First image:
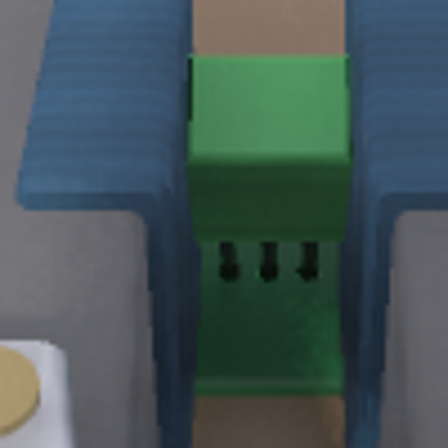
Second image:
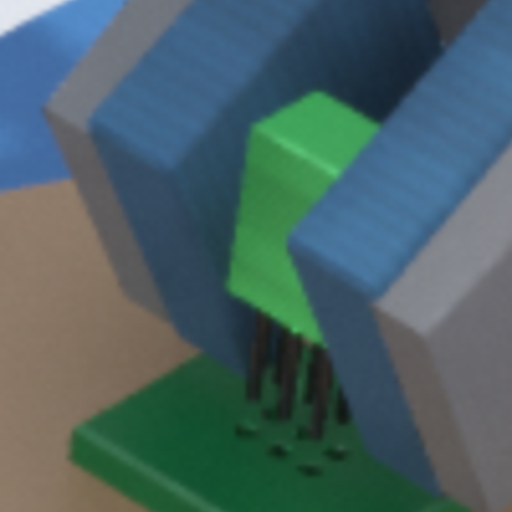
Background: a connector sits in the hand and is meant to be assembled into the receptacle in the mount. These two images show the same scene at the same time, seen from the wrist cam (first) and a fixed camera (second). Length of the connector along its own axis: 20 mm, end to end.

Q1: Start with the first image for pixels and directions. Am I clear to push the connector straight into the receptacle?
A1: Yes. It's lined up and straight, so guide it straight in.
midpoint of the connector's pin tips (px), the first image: (269, 240)
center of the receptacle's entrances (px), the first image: (269, 252)
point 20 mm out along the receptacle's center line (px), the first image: (272, 126)
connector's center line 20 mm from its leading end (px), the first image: (269, 108)
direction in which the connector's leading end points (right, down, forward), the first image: [0.00, 0.45, 0.89]
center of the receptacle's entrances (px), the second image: (291, 441)
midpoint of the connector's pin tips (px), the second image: (297, 408)
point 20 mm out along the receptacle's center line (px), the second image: (330, 172)
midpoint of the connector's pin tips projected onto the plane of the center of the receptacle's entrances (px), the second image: (292, 441)
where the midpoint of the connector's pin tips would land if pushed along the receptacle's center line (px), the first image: (268, 253)
